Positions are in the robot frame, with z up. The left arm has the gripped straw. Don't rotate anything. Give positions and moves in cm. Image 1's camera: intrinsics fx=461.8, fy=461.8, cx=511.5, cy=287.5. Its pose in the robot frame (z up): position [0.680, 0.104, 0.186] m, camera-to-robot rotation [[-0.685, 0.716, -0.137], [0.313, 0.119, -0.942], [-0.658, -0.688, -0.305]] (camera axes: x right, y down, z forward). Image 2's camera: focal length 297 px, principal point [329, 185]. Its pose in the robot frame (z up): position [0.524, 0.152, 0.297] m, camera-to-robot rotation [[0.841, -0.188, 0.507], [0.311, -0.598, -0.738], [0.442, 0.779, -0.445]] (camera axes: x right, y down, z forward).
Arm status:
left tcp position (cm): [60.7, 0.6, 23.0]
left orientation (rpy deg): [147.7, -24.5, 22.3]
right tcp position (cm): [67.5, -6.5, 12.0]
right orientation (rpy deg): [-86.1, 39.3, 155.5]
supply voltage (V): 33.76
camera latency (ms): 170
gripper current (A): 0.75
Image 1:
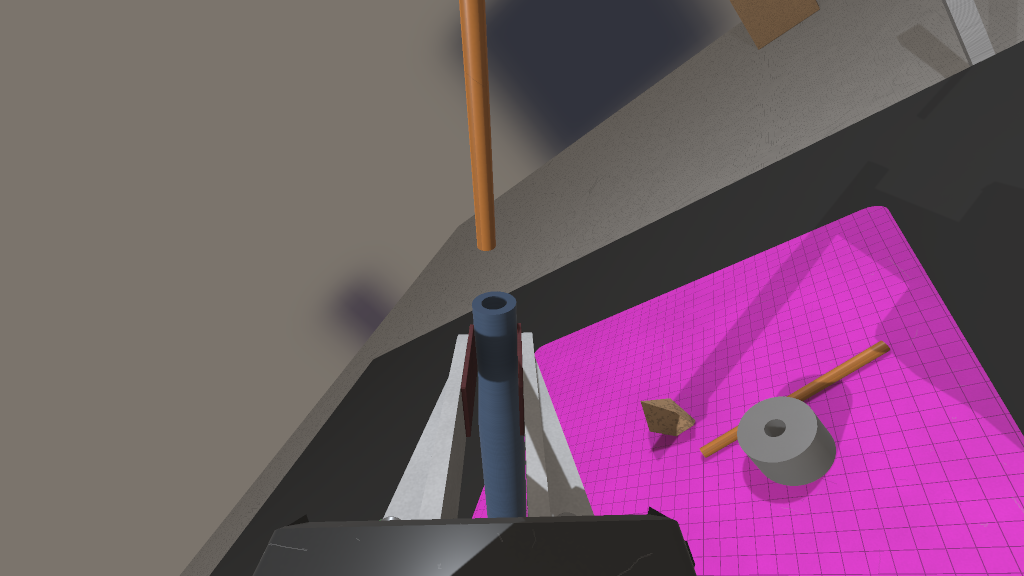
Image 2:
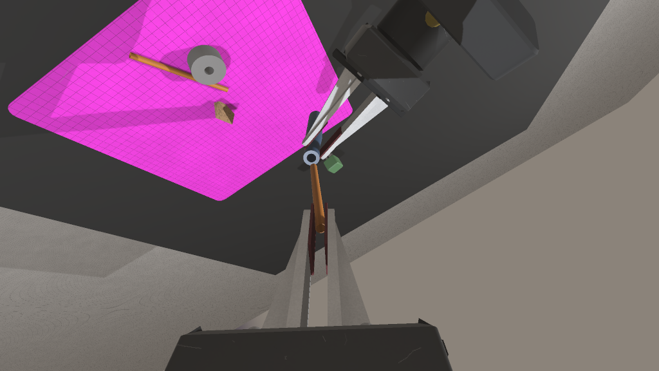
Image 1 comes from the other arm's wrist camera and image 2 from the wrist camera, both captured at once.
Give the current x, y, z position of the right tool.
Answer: [67.5, -6.5, 12.0]

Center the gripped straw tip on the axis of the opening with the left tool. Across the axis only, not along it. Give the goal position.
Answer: [60.5, 0.3, 23.0]
